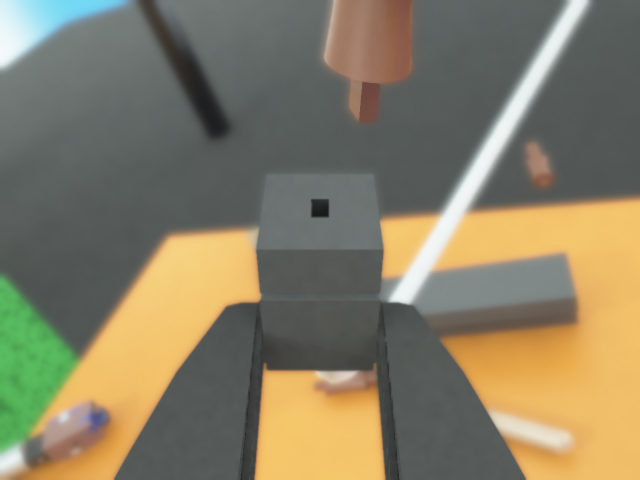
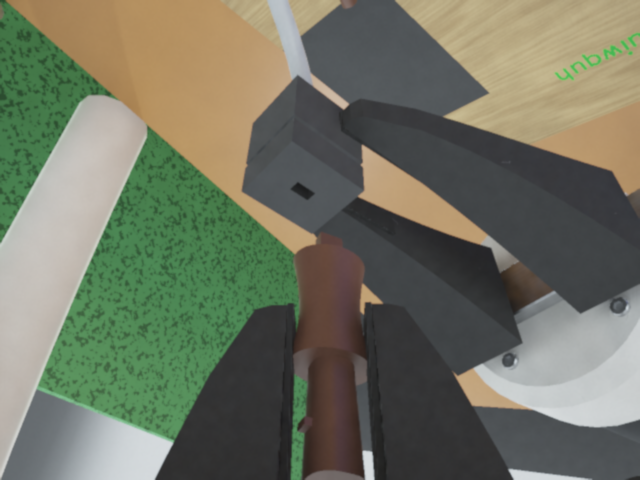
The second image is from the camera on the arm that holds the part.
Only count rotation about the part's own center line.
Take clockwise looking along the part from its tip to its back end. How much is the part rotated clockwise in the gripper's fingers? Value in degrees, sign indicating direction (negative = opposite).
-27
